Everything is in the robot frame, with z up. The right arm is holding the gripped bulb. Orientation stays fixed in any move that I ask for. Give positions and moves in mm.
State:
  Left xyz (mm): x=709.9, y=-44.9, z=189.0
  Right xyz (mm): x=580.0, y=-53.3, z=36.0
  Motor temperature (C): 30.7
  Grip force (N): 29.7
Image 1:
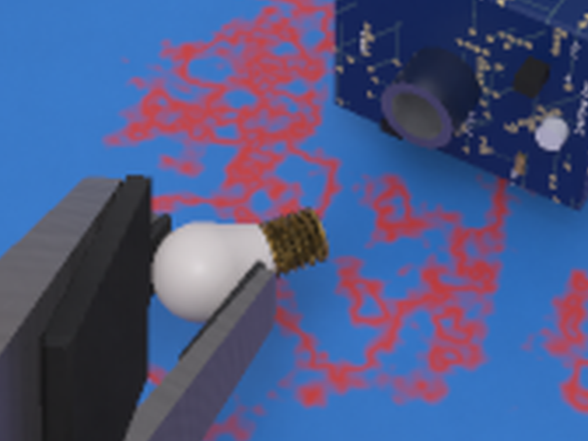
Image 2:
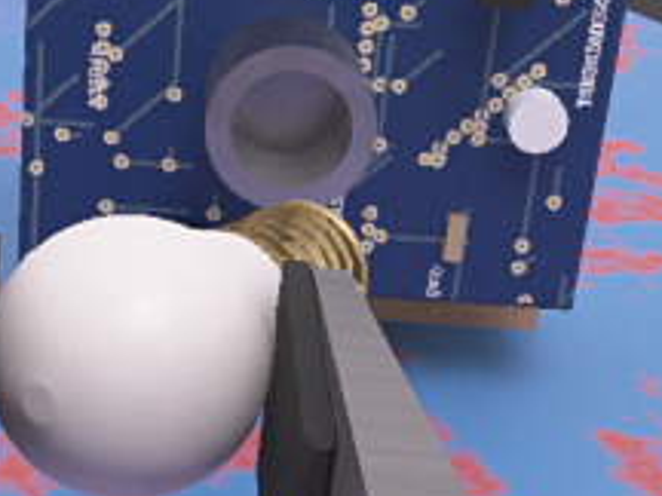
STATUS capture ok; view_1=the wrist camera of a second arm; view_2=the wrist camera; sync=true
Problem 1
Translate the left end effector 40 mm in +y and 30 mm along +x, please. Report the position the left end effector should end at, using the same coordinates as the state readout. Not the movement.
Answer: x=739.9, y=-4.9, z=189.0
